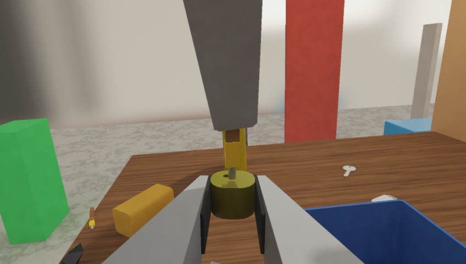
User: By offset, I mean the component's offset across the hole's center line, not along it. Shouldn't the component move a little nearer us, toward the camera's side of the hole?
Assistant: No

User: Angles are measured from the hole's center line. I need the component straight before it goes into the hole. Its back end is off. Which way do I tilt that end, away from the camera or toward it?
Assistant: Away from the camera.

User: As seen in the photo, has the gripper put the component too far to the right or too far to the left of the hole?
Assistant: It has put it too far to the right.

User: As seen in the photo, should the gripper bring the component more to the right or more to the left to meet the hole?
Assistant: It should bring it more to the left.
